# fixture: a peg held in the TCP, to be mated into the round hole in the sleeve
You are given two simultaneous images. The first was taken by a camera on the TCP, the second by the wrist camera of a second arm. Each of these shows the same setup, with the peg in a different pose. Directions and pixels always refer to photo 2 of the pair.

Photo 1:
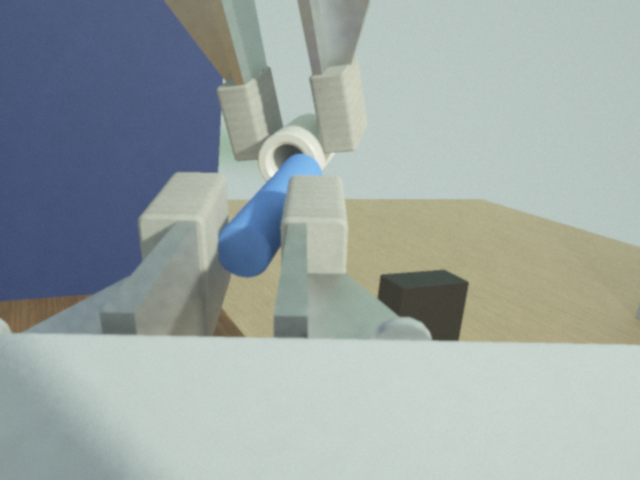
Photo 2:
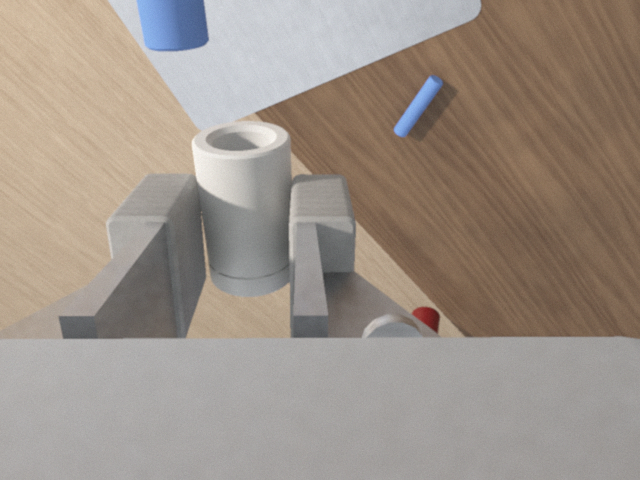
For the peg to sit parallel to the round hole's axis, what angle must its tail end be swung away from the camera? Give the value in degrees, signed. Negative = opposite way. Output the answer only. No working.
-1
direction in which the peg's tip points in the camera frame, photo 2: [0.03, 0.86, 0.52]
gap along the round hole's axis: 14.6 mm

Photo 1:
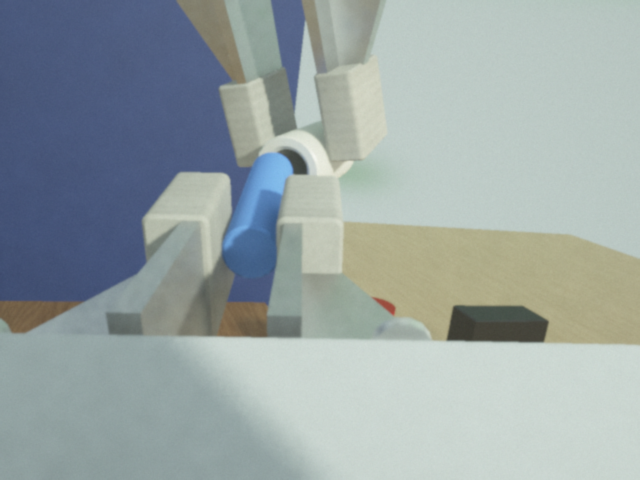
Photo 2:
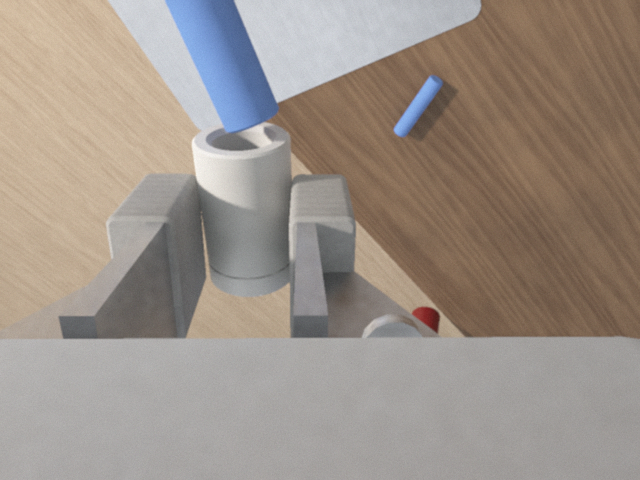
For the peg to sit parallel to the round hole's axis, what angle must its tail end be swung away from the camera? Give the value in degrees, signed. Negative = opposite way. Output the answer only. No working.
-9
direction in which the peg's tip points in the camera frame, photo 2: [0.36, 0.84, 0.40]
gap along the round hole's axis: 2.7 mm

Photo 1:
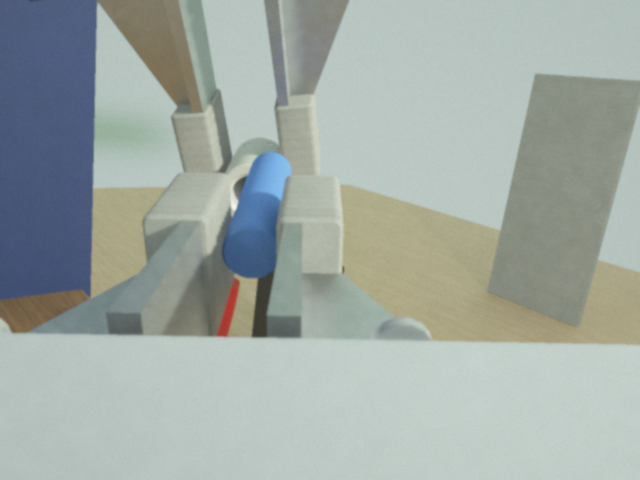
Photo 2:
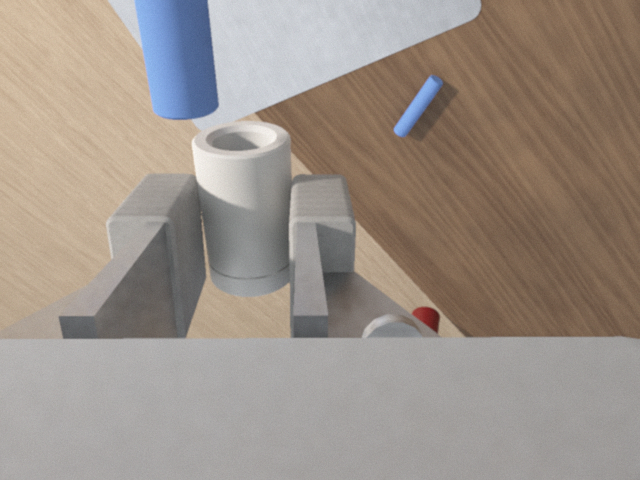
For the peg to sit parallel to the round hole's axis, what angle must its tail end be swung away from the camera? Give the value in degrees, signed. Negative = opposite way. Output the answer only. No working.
0
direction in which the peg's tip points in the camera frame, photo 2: [0.01, 0.85, 0.53]
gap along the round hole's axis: 7.3 mm

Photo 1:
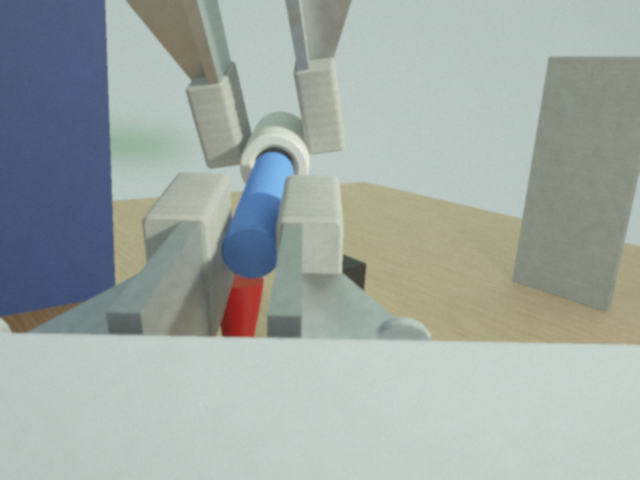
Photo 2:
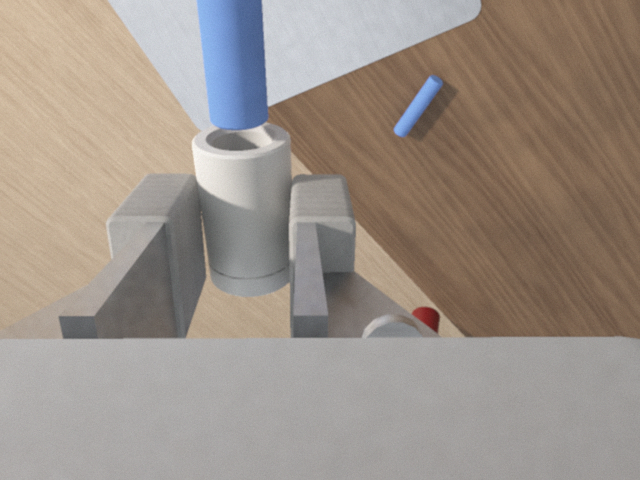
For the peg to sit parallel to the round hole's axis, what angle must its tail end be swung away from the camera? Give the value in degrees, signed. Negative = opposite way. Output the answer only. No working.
0
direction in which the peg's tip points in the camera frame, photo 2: [0.00, 0.85, 0.53]
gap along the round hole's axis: 2.8 mm

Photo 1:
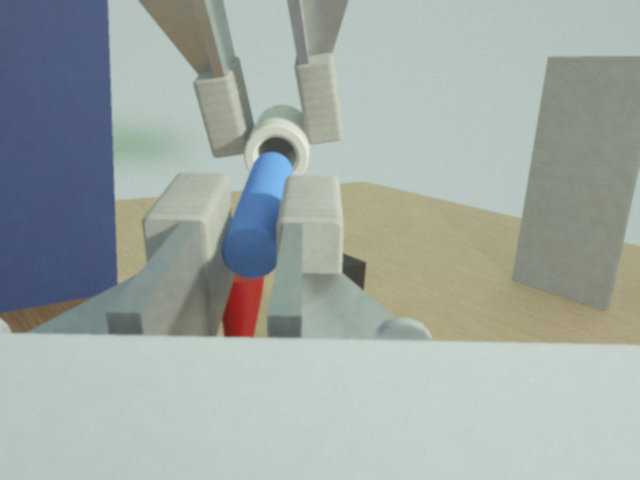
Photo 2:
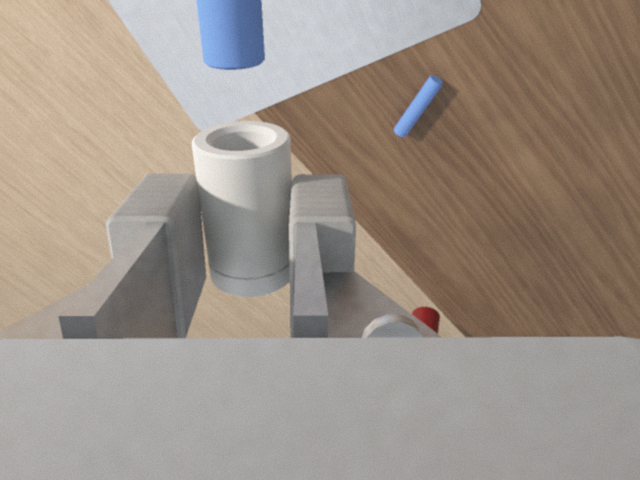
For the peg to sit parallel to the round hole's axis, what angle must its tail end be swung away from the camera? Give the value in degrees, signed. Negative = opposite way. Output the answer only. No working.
0
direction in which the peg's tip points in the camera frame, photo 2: [0.01, 0.85, 0.53]
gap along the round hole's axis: 11.8 mm

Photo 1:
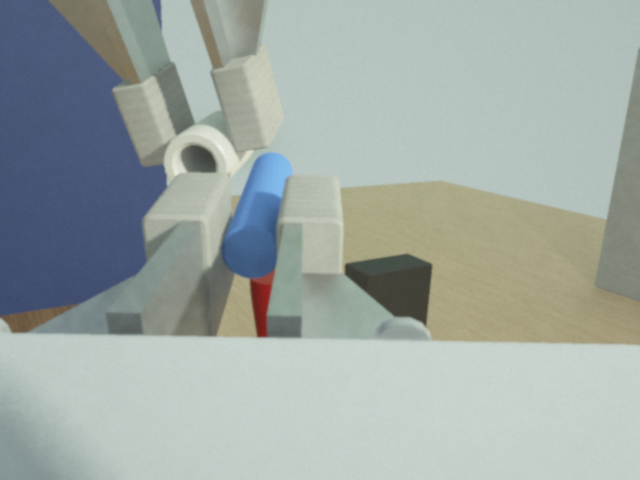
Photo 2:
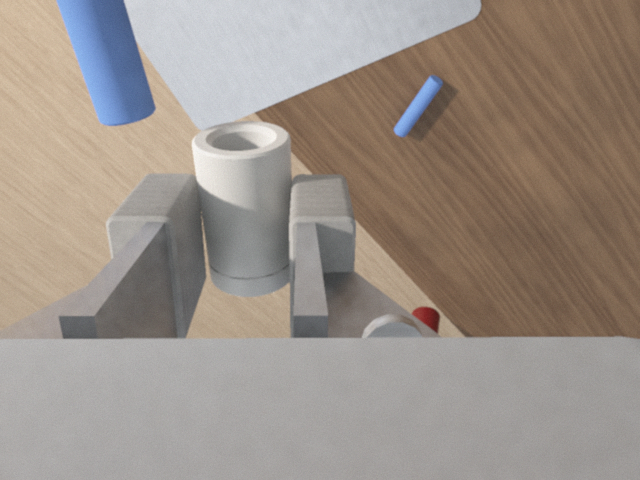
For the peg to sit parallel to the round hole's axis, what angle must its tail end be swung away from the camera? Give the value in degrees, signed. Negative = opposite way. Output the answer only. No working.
-3
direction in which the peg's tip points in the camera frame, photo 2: [0.14, 0.85, 0.51]
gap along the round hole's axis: 2.5 mm
